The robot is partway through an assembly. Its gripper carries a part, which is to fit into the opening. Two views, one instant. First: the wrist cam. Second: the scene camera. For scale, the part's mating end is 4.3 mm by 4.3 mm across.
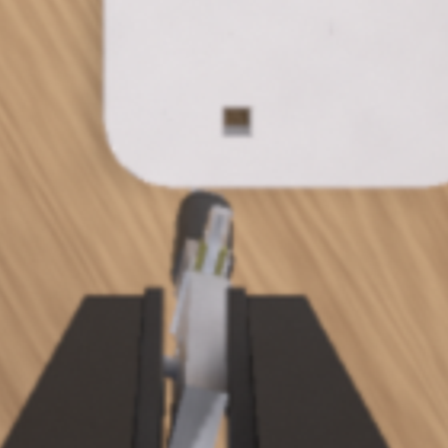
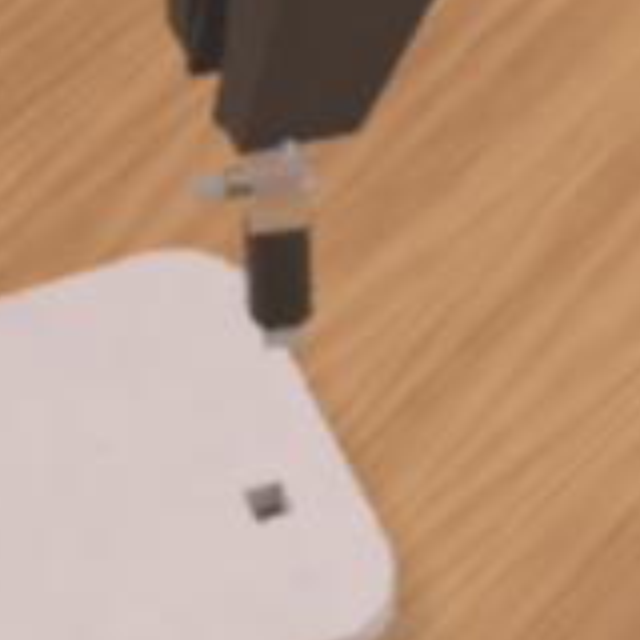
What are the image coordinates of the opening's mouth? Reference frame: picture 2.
(268, 501)
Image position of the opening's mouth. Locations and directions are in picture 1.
(237, 121)
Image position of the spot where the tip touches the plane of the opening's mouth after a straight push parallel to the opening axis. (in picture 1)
(202, 118)
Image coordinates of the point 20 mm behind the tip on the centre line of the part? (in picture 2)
(277, 221)
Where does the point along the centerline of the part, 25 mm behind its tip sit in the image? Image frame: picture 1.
(201, 284)
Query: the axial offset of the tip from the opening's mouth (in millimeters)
38.4 mm
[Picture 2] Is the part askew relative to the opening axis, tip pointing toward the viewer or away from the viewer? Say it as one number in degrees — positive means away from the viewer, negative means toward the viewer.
2
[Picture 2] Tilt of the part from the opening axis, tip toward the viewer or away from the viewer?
Away
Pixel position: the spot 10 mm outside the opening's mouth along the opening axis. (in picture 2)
(267, 449)
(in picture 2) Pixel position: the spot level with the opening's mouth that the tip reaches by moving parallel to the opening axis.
(282, 538)
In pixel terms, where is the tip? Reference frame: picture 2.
(280, 332)
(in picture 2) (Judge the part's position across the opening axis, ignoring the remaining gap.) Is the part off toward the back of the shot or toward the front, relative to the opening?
Toward the front
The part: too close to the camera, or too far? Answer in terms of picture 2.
Too close
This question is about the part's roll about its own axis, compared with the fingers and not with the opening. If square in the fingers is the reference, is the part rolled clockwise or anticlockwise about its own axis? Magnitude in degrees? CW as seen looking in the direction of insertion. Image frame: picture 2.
Can't tell exactly from this view: probably between 21° clockwise and 7° anticlockwise. I'd look again from closer, or from another side.
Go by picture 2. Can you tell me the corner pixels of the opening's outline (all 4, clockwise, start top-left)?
(242, 492), (278, 480), (293, 509), (257, 521)
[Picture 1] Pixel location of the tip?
(204, 206)
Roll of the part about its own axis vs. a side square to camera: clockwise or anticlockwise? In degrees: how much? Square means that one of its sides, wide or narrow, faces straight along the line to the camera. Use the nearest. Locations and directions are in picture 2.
Can't tell exactly from this view: probably between 1° clockwise and 30° anticlockwise. A closer look or another angle would help.
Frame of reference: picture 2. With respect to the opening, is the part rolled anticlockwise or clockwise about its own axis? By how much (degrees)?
Can't tell exactly from this view: somewhere between 35° clockwise and 7° clockwise. I'd look again from closer, or from another side.
